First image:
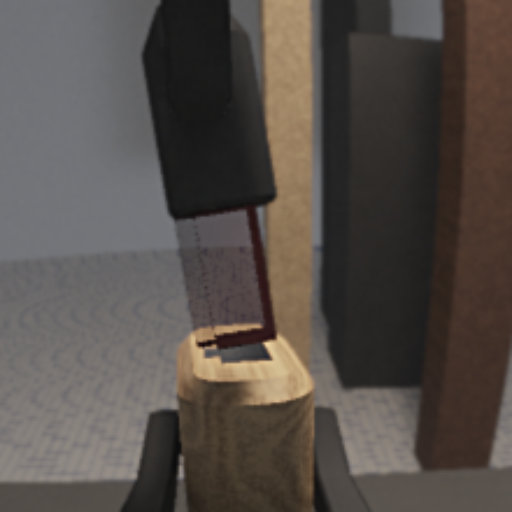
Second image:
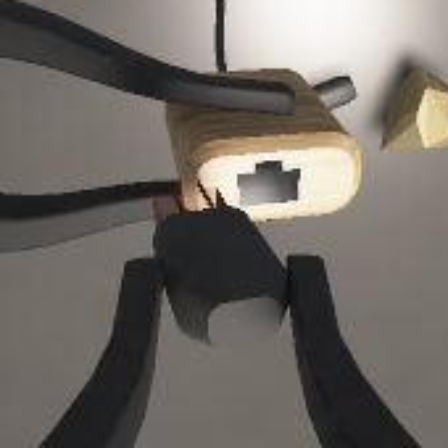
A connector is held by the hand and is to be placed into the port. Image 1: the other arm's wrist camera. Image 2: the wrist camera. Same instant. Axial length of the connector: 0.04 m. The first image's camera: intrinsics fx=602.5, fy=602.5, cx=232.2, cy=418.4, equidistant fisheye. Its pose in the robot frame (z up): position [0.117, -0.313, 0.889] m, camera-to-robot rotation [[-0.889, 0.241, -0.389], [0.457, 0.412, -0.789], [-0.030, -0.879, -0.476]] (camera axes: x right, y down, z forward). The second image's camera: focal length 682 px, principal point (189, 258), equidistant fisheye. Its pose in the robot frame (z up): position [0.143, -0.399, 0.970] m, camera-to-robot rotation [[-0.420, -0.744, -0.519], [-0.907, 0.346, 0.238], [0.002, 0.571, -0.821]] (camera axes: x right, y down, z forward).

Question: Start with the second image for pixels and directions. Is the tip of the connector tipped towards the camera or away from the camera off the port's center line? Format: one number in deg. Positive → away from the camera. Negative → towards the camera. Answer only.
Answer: 4.6
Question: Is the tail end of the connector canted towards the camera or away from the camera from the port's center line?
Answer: Towards
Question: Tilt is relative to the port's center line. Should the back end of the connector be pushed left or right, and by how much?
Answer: Left, 6.7°
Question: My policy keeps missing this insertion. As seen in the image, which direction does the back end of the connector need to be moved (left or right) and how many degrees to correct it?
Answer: Left, 6.7 degrees
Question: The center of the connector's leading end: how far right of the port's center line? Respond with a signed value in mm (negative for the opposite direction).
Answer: -15.9
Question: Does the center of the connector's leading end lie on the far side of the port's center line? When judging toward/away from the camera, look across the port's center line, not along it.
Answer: No
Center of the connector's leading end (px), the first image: (243, 337)
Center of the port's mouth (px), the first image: (243, 350)
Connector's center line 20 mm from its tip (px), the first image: (214, 168)
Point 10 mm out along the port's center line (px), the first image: (240, 283)
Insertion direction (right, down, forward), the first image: [0.05, 0.93, 0.37]
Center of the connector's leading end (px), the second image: (185, 205)
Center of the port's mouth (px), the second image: (269, 187)
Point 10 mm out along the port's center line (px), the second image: (280, 213)
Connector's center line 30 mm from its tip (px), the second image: (226, 286)
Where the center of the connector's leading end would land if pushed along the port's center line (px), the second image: (181, 189)
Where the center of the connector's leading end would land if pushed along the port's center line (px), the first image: (245, 387)
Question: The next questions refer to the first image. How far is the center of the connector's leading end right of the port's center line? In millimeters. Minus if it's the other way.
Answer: 0.1
